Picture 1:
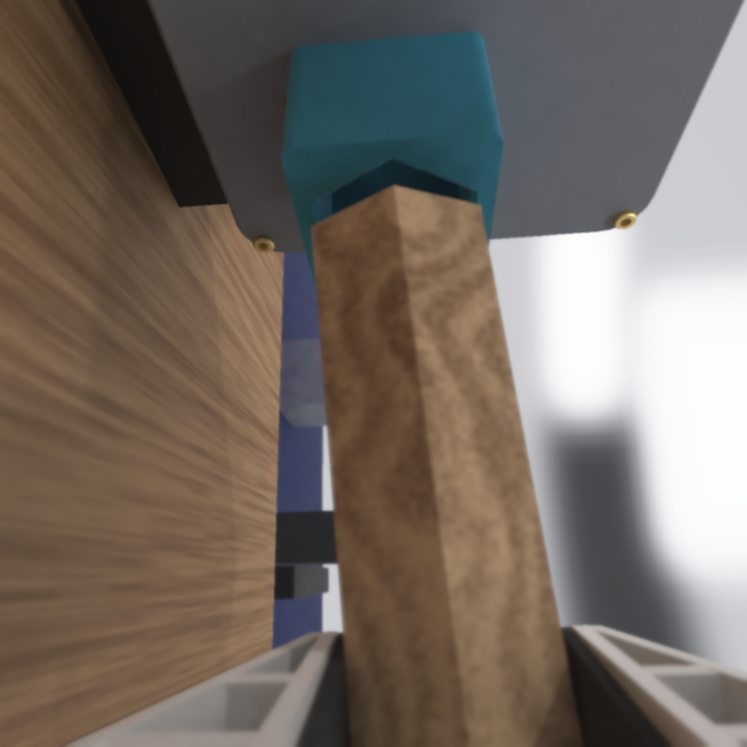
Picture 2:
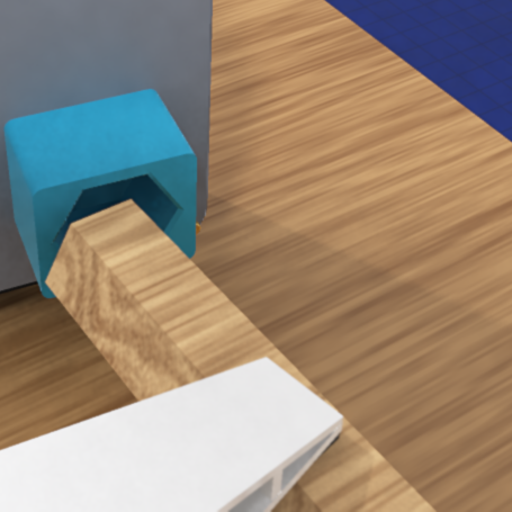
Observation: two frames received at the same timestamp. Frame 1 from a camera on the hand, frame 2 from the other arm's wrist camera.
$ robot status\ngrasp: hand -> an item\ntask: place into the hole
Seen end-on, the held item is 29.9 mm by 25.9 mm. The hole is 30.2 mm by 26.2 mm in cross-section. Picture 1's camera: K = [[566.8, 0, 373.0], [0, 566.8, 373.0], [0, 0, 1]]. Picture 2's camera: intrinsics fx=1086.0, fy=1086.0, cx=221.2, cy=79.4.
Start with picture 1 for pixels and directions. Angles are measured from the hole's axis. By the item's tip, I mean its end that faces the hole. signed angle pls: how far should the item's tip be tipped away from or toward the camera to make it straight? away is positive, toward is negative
+12°
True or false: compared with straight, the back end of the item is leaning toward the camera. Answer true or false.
false
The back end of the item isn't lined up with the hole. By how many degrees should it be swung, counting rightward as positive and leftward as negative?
-4°
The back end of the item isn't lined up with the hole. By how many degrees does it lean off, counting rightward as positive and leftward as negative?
+4°
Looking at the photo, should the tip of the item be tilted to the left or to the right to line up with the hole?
To the right.
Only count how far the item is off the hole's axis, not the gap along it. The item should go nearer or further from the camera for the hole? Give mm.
Further, 6.0 mm.
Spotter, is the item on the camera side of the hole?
Yes
